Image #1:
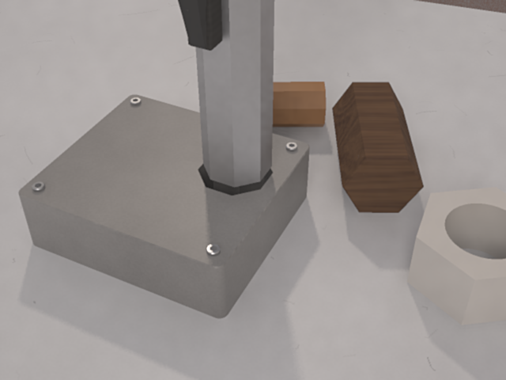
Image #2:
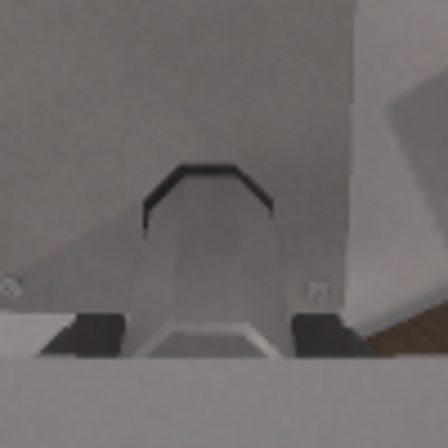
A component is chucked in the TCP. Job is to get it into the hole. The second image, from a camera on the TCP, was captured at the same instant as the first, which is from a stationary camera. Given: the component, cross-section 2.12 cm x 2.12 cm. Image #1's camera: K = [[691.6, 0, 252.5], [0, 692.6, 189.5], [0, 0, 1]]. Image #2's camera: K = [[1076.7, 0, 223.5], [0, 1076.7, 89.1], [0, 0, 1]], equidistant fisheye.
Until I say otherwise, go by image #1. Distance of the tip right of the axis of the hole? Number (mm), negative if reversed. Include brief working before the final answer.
Tip at (237, 167), hole at (235, 171)
Gap along the axis ≈ 1.5 mm
Pushed straight in, it lands at (237, 170)
Its miss has a component of 2.2 px right
Scale that way ≈ 2.99 px/mm
Offset = 2.2 / 2.99 = 0.7 mm
Answer: 0.7
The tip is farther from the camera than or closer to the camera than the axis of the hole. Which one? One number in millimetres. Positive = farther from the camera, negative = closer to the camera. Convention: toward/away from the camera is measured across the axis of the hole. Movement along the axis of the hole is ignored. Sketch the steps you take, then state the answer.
Image #1: tip at (237, 167), hole at (235, 171)
Image #2: tip at (210, 233), hole at (208, 227)
Let g be the gap along the axis, d the offset away from image #1's camera, and s the offset to the right in image #1
s ≈ 0.7 mm
In image #1 it looks 1.3 mm out along the axis: 0.78 g + 0.62 d = 1.3
In image #2 it looks 0.5 mm across the axis (right is positive): 0.87 d + 0.48 s = 0.5
Solving: g = 1.5 mm, d = 0.2 mm
Answer: 0.2
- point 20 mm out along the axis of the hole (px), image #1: (234, 121)
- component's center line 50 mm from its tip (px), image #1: (234, 30)
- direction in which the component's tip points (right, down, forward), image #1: [0.01, 0.76, 0.65]
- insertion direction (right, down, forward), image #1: [0.00, 0.76, 0.65]
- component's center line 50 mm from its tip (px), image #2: (208, 342)
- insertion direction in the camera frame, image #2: [-0.01, -0.16, 0.99]
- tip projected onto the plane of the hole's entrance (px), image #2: (210, 230)
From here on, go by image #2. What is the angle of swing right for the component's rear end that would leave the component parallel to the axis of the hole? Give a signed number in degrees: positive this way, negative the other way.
0
